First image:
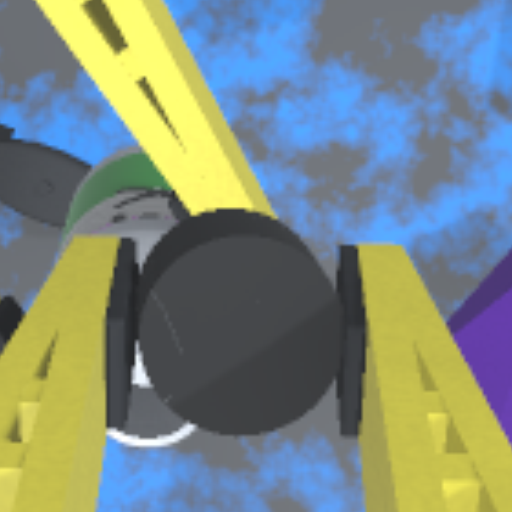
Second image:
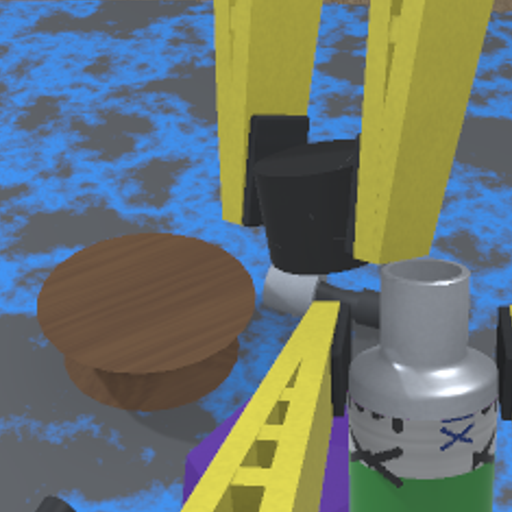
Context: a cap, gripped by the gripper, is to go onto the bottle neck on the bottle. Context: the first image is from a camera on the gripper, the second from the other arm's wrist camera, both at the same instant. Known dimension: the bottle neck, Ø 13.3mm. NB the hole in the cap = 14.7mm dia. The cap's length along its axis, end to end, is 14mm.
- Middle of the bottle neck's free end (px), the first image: (147, 390)
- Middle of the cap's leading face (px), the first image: (229, 300)
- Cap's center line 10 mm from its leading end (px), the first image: (238, 325)
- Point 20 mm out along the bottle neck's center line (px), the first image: (140, 489)
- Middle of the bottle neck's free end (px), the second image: (425, 270)
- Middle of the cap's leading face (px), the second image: (332, 251)
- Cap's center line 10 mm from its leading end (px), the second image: (321, 184)
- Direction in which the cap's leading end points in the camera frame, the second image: [0.12, 0.94, 0.32]
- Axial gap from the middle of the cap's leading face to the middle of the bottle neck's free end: 4 mm
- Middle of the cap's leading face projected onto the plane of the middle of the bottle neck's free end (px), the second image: (333, 277)
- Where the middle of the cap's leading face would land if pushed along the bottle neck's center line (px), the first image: (228, 284)
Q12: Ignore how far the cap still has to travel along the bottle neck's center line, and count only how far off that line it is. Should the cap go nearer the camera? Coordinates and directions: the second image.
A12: No
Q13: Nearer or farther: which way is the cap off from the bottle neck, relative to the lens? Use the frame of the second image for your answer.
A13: Nearer
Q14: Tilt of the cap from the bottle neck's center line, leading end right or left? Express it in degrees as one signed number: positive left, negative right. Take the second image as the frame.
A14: -9
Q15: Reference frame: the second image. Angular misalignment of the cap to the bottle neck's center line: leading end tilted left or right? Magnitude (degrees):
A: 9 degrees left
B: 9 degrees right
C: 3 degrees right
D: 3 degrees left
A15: B
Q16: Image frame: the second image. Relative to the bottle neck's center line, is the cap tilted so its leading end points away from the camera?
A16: Yes
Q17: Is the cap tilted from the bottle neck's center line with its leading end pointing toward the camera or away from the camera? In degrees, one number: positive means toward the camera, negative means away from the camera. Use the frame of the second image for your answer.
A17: -5
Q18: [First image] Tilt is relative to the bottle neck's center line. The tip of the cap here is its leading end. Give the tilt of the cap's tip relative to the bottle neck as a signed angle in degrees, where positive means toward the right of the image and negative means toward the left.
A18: -3°
